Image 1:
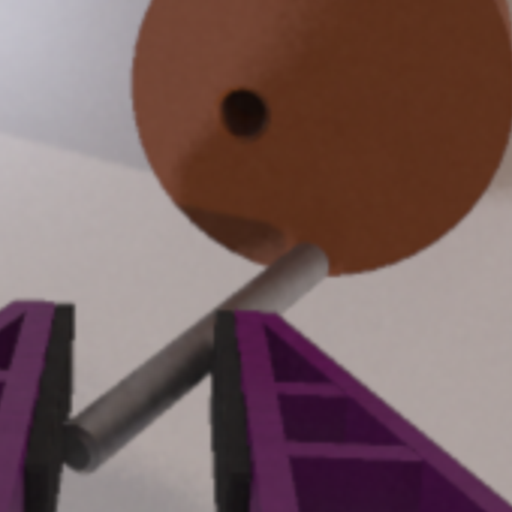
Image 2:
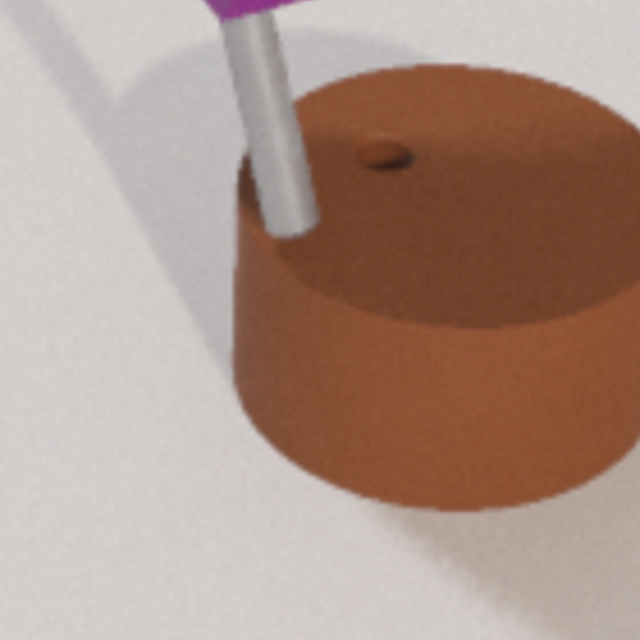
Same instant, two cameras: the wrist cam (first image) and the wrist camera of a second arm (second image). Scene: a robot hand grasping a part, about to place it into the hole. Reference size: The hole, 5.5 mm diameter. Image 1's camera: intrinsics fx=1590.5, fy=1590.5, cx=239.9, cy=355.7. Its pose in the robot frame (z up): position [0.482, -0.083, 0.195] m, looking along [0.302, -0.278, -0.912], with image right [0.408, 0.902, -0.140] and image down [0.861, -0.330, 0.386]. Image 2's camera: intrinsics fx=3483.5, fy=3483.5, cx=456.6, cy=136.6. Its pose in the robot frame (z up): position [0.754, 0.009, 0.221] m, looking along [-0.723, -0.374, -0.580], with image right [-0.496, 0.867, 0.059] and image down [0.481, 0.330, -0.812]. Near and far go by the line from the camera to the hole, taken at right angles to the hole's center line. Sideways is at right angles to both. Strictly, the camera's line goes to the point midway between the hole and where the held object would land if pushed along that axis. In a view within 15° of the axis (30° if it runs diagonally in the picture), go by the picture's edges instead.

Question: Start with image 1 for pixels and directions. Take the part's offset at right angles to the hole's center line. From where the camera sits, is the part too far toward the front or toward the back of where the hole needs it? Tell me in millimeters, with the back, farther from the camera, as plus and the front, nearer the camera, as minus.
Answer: +12.1 mm
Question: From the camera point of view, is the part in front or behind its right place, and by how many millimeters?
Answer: Behind, 12.1 mm
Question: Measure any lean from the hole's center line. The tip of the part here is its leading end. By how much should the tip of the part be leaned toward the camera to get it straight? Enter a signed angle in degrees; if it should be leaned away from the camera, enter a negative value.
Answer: -10°
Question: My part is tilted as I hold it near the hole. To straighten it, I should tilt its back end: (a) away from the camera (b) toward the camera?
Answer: b
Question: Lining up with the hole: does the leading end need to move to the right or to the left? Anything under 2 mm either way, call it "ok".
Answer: left
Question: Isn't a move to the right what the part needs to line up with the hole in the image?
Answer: No
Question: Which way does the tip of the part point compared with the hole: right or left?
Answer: Right
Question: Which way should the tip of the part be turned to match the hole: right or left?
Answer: Left
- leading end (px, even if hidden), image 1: (311, 261)
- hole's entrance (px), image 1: (241, 114)
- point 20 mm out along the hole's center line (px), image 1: (213, 164)
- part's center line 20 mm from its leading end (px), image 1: (228, 328)
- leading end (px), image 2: (294, 230)
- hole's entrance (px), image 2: (384, 151)
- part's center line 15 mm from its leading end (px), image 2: (261, 82)
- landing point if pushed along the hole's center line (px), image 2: (294, 248)
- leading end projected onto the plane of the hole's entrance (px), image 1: (313, 255)
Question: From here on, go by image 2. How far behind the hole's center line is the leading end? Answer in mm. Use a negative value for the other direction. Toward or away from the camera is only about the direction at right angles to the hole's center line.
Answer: -16.2
